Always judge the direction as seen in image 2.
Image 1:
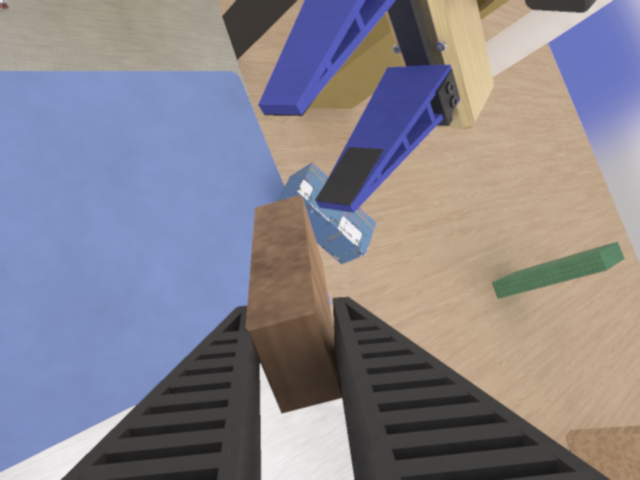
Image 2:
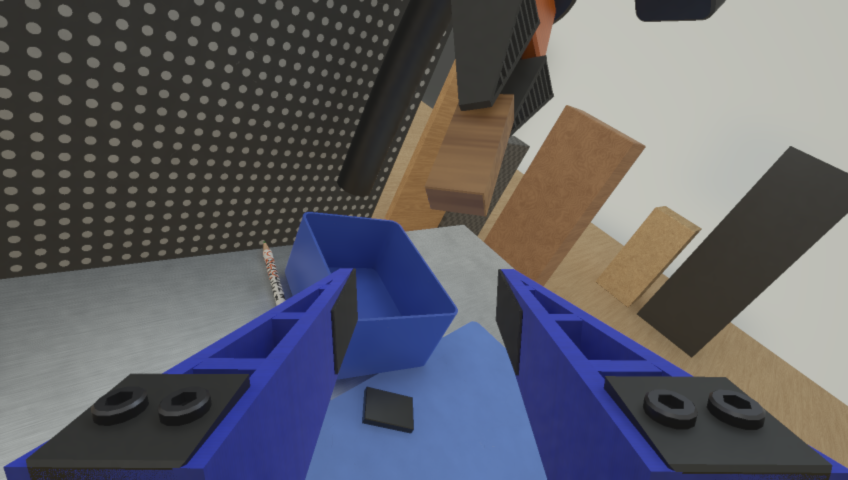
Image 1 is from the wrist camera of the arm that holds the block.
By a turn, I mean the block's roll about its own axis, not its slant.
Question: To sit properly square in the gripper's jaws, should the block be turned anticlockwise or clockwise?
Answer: anticlockwise
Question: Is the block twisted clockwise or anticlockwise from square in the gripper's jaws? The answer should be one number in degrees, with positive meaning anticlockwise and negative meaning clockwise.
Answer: -12
